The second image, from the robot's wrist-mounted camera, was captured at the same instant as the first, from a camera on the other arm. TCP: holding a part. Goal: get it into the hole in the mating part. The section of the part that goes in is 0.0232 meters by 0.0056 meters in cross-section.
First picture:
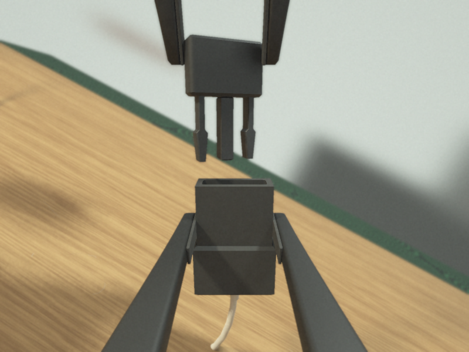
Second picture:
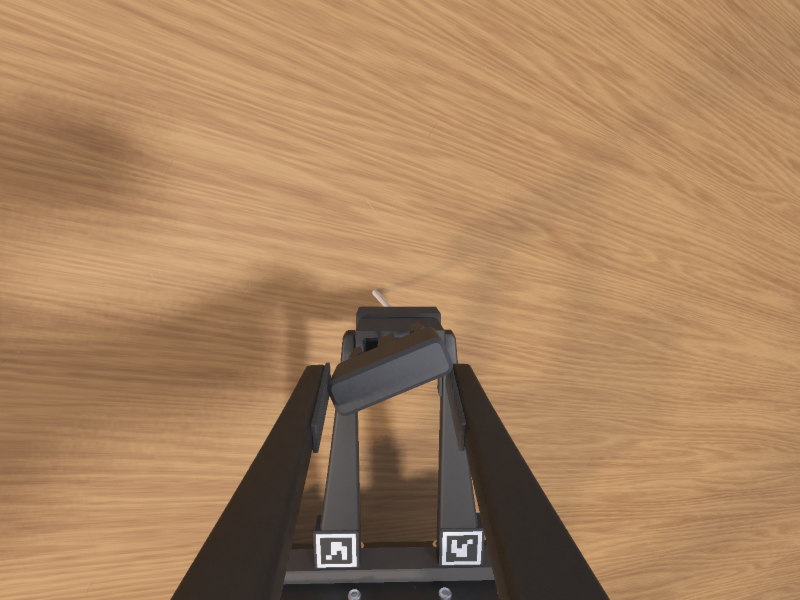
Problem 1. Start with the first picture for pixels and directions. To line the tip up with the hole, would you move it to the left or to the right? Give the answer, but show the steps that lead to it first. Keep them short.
Tip at [225, 159], hole at [234, 182]
Gap along the axis ≈ 8.0 mm
Pushed straight in, it lands at [225, 180]
Its miss has a component of 9.2 px to the left
Scale that way ≈ 2.67 px/mm
Offset = 9.2 / 2.67 = 3.4 mm
Answer: Right
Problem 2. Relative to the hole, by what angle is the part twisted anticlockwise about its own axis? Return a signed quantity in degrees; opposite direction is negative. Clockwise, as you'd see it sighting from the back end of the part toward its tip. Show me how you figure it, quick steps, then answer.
Across its tip, its midline runs from [197, 161] to [250, 157]
Matched to the hole, that would run from [197, 159] to [253, 159]
So it's rolled about 22° anticlockwise
Answer: +22
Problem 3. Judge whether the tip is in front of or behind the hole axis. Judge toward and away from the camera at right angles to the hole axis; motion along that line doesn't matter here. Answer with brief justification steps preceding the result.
The first picture: tip at [225, 159], hole at [234, 182]
The second picture: tip at [389, 344], hole at [400, 347]
Let g be the gap along the axis, d the offset away from the first picture's camera, and s the offset to the right in the first picture
s ≈ -3.5 mm
In the first picture it looks 8.5 mm out along the axis: 0.96 g + 0.28 d = 8.5
In the second picture it looks -1.3 mm out along the axis: 0.23 g - 0.97 d + 0.09 s = -1.3
Solving: g = 8.0 mm, d = 2.9 mm
Answer: Behind
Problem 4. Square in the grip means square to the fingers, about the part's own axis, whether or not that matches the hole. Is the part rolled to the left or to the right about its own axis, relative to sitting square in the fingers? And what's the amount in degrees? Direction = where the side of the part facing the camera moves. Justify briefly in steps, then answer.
Across its tip, its midline runs from [197, 161] to [250, 157]
Square in the fingers, that would run from [197, 159] to [253, 159]
So it's rolled about 22° to the right
Answer: 22° right
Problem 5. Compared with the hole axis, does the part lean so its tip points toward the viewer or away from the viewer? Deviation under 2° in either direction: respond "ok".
Toward
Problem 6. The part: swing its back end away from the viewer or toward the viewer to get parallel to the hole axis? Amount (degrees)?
2° toward
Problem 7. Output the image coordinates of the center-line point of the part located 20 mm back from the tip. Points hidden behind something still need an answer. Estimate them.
[224, 103]
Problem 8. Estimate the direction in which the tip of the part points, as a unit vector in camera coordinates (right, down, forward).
[0.00, 0.98, 0.22]
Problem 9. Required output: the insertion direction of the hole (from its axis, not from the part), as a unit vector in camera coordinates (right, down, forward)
[0.00, 0.97, 0.26]
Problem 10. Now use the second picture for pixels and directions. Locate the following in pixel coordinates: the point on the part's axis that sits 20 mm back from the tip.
[389, 357]
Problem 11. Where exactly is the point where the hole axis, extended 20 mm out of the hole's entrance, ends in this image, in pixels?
[402, 363]
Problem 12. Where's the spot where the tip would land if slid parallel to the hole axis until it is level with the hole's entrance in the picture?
[389, 338]
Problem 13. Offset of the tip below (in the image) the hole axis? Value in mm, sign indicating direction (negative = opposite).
-2.8
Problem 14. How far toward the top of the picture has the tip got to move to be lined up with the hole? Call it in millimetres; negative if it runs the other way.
-2.8
